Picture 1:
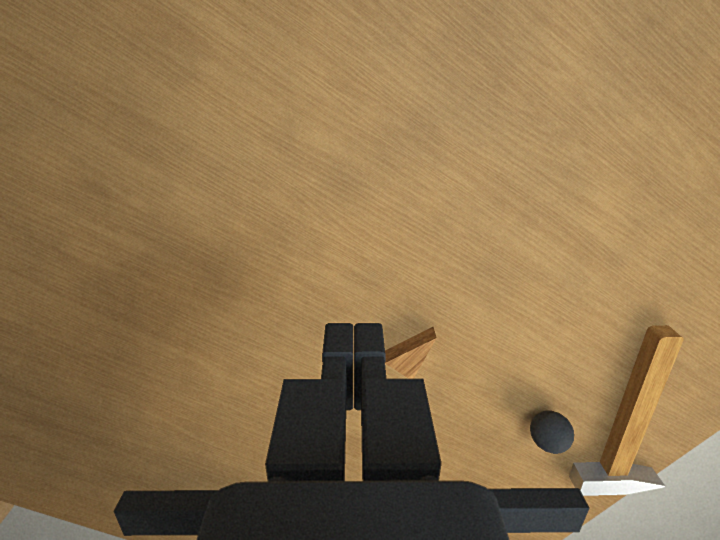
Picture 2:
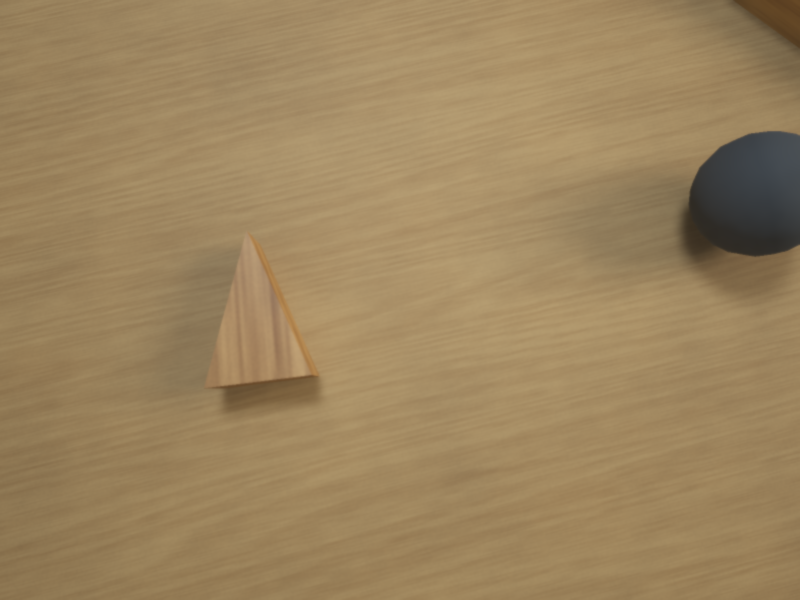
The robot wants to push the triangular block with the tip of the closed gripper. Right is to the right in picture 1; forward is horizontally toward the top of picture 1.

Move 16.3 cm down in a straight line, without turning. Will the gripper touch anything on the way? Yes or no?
No
